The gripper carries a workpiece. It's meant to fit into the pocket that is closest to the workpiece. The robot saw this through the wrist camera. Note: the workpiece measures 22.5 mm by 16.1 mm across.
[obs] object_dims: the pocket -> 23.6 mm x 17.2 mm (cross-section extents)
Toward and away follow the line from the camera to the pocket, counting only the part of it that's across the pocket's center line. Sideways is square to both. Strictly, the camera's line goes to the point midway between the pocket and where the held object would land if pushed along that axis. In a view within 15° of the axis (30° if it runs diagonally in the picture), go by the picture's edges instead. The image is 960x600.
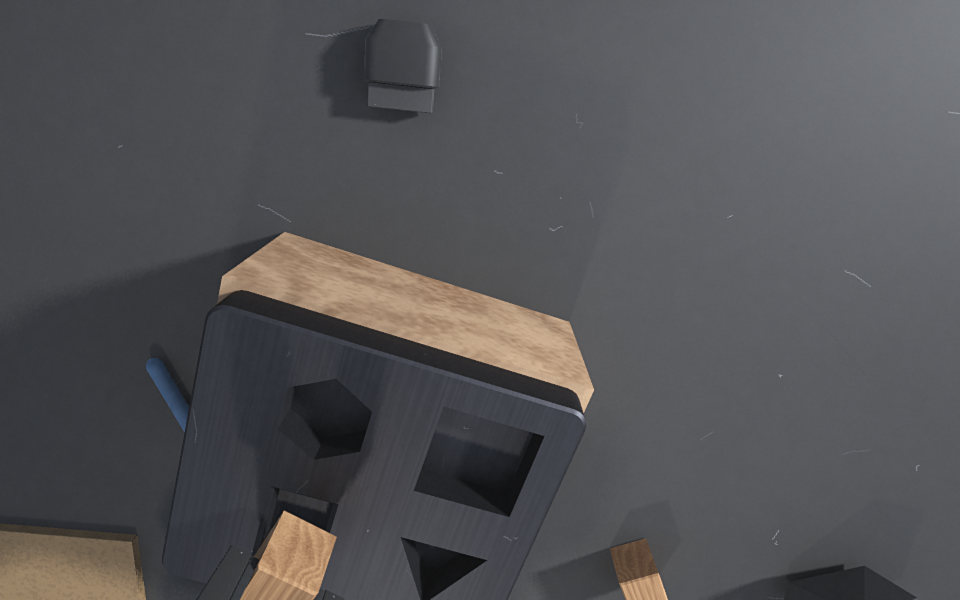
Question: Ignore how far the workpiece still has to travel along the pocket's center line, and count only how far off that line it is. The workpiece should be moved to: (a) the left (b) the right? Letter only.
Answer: a
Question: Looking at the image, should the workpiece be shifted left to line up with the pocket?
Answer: Yes
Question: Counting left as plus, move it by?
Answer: 1.7 mm
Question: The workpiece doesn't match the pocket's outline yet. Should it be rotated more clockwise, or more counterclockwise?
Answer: It should be rotated more counterclockwise.
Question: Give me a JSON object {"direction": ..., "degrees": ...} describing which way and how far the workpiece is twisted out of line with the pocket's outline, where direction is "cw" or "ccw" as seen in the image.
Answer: {"direction": "cw", "degrees": 15}
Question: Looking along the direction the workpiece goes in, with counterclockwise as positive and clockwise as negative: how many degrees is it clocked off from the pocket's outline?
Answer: -15°
